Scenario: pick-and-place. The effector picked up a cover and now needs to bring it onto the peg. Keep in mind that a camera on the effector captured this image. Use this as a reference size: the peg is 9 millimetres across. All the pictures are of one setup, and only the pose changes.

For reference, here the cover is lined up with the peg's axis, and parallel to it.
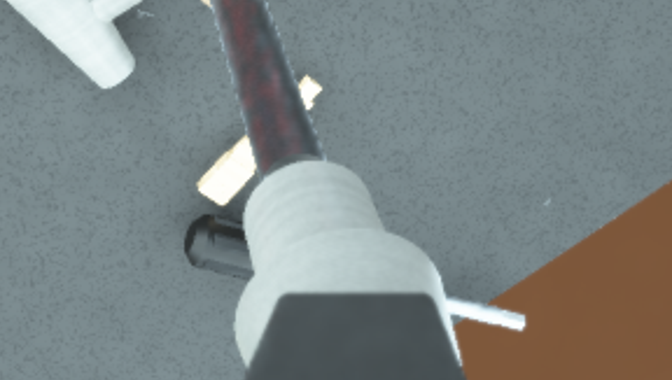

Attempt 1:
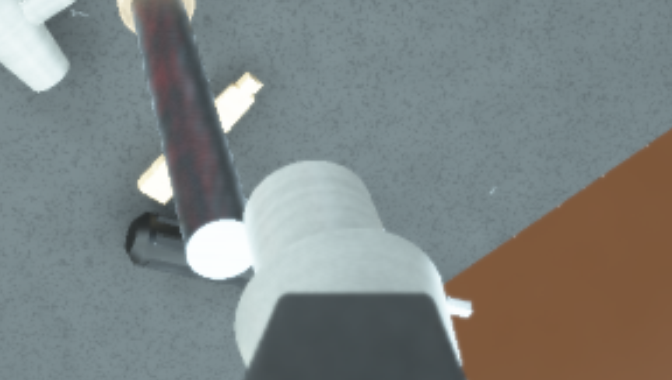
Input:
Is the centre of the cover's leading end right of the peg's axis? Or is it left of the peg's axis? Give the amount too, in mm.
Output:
right, 11.0 mm
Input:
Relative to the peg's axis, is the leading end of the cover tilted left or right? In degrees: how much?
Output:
right, 2°
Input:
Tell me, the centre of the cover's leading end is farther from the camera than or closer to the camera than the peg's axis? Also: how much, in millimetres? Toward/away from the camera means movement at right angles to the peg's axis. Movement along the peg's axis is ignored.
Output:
closer, 2.6 mm
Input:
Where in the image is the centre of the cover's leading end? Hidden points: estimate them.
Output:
(307,214)

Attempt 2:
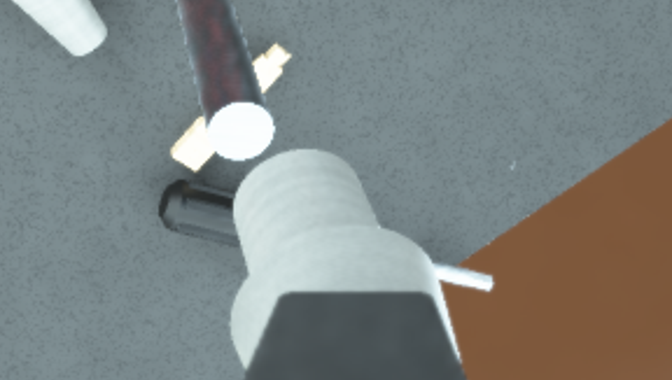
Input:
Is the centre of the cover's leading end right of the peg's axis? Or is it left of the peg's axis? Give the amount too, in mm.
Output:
right, 4.2 mm
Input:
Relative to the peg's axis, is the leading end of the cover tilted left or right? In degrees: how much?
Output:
left, 1°
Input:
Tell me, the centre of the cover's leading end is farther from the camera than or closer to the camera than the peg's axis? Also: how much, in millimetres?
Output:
closer, 1.5 mm
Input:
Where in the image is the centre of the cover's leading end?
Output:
(297,202)

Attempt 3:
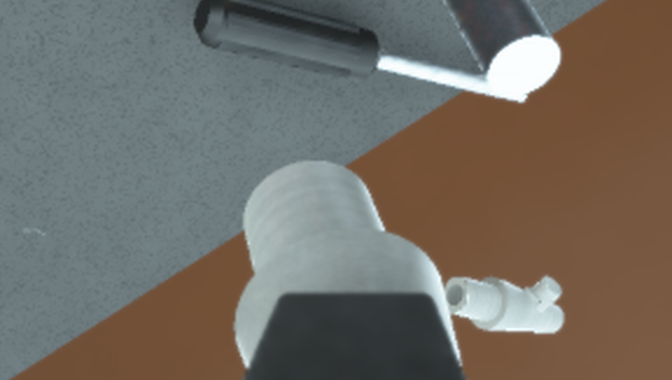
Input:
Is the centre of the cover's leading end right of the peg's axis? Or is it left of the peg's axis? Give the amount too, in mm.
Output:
left, 30.6 mm
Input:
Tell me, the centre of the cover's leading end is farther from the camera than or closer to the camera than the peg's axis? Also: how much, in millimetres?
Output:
farther, 5.1 mm
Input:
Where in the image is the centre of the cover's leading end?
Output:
(307,214)

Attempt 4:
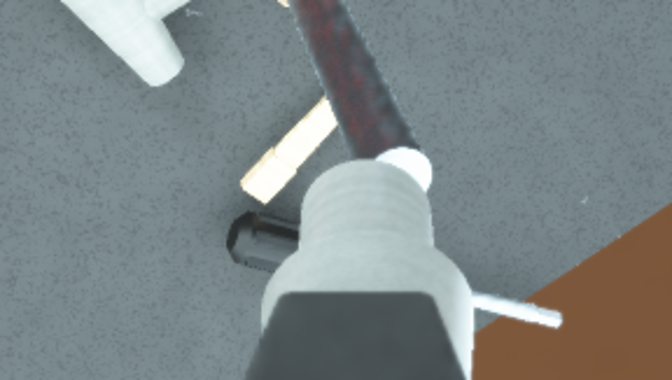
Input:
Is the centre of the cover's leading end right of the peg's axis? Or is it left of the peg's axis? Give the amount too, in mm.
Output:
left, 5.4 mm
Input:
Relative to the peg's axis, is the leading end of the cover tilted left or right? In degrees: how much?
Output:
right, 11°
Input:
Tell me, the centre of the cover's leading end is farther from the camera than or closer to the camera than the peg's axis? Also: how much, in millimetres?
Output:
closer, 2.3 mm
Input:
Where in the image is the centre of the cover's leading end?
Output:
(365,213)

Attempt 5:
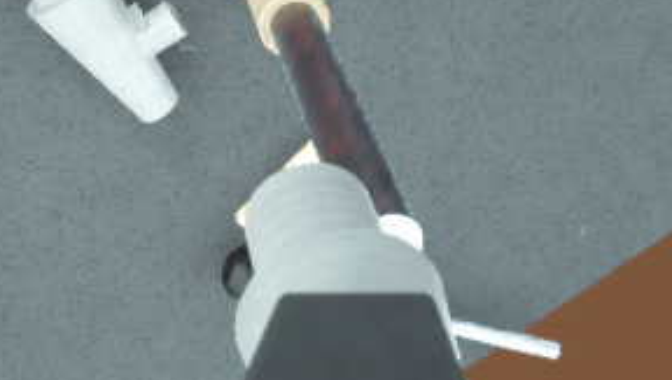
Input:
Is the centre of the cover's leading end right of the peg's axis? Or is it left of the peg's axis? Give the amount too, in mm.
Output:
left, 8.0 mm
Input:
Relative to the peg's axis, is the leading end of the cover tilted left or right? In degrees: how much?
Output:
0°
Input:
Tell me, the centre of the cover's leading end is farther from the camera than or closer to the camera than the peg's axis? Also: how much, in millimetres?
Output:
closer, 8.4 mm
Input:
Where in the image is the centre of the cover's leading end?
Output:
(307,217)

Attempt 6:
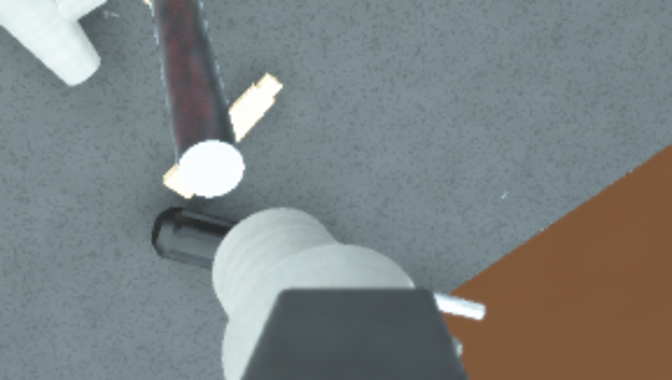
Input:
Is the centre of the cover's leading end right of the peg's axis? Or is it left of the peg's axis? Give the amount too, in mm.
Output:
right, 5.0 mm
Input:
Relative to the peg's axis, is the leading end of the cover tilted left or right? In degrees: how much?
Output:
left, 9°
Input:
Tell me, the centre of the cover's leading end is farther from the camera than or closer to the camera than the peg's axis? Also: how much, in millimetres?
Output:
farther, 1.3 mm
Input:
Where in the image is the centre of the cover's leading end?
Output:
(274,266)

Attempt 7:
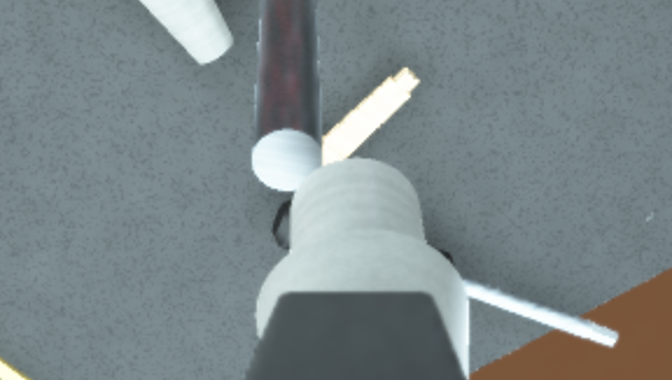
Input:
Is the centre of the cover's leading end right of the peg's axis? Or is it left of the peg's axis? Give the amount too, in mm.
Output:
right, 8.0 mm
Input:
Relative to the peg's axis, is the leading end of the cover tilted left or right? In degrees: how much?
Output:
0°
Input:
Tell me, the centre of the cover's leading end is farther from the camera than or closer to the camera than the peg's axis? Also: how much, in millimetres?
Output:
farther, 2.8 mm
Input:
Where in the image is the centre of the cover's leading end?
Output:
(355,211)
